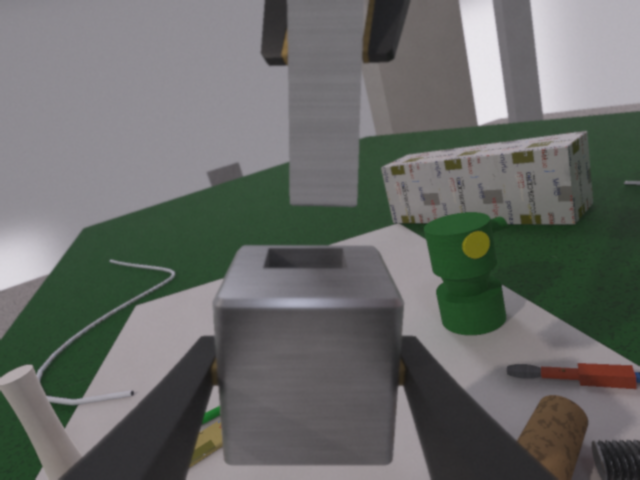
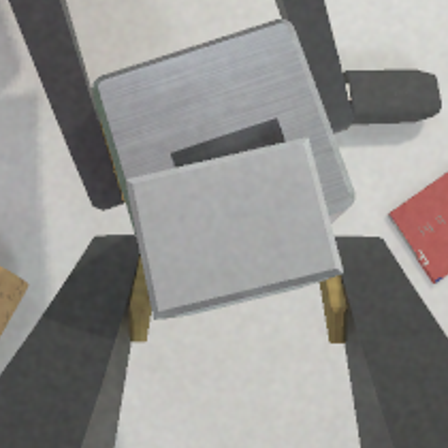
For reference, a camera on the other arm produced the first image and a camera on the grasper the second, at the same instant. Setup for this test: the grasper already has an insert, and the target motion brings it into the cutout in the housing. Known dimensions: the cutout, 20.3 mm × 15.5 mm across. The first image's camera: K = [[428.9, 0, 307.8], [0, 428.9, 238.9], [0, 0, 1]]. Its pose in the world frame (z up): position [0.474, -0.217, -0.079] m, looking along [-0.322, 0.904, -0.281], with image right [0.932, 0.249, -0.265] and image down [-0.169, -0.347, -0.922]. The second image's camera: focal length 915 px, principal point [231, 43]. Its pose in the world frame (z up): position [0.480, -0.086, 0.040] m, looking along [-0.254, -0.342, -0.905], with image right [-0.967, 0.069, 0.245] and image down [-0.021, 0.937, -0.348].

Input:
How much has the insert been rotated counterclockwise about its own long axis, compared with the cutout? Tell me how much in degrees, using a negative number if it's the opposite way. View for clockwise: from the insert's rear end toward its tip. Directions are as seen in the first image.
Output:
-5
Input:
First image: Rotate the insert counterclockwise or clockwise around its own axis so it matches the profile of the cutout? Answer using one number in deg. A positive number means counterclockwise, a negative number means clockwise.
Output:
+5
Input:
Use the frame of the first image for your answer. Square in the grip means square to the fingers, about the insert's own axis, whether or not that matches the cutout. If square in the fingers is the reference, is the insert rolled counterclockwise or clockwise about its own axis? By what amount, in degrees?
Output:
Counterclockwise, 13°
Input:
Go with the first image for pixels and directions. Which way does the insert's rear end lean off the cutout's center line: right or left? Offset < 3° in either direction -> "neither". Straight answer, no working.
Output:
neither
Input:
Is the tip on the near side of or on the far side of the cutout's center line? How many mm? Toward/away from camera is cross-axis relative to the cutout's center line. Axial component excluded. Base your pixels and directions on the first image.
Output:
Far side, 14 mm
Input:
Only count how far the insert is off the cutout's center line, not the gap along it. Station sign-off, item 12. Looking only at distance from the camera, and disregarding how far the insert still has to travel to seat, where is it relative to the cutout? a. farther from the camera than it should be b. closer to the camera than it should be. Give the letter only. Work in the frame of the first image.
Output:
a
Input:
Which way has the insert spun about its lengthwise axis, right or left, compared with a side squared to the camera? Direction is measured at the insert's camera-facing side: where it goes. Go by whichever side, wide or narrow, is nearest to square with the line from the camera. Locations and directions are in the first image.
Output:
Left
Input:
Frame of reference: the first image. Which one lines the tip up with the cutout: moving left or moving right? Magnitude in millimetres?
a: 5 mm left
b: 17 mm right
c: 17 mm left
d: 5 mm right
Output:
a
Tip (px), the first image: [324, 201]
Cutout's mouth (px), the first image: [305, 257]
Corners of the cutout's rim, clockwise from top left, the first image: [268, 248], [342, 248], [347, 268], [262, 268]
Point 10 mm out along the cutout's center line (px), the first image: [305, 219]
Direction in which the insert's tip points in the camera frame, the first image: [0.00, 0.96, 0.29]
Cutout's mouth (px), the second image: [237, 176]
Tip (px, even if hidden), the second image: [235, 261]
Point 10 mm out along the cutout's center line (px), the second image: [237, 167]
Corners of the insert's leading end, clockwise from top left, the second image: [176, 236], [276, 213], [294, 285], [192, 310]
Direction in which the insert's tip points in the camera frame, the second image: [0.01, 0.28, 0.96]
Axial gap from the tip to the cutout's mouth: 12 mm
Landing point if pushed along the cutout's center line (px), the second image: [235, 264]
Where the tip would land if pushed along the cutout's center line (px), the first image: [324, 241]
